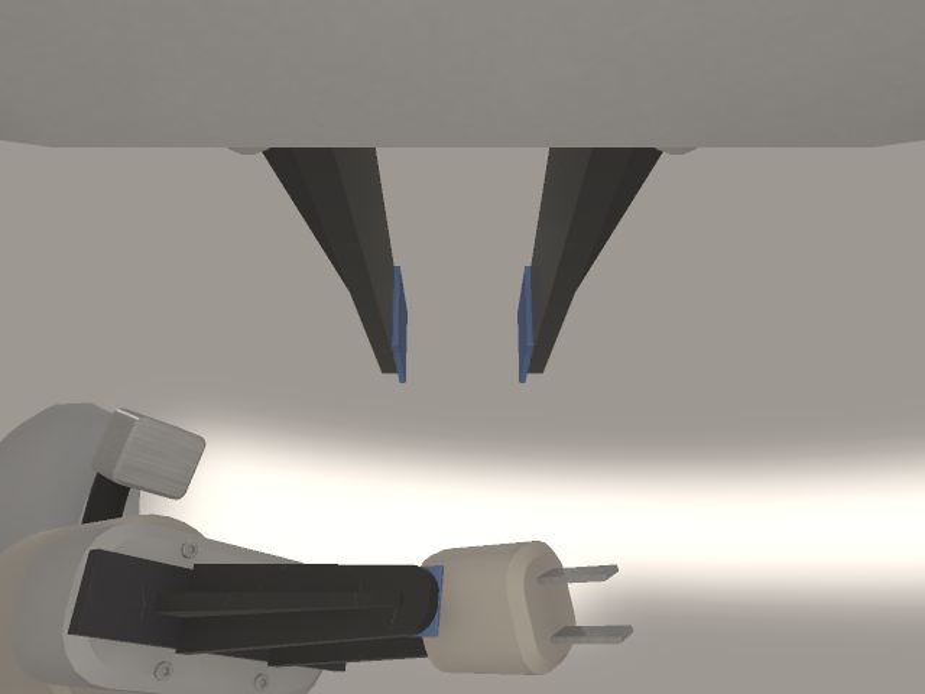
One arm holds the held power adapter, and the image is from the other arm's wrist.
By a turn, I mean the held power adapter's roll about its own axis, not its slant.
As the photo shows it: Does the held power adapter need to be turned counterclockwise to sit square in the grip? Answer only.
no
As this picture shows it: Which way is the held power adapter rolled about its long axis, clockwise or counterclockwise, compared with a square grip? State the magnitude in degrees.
28 deg counterclockwise
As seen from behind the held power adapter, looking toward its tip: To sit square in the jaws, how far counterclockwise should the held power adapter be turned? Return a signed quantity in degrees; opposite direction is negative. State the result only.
+28
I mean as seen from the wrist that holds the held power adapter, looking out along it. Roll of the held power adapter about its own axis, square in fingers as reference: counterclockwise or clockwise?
clockwise
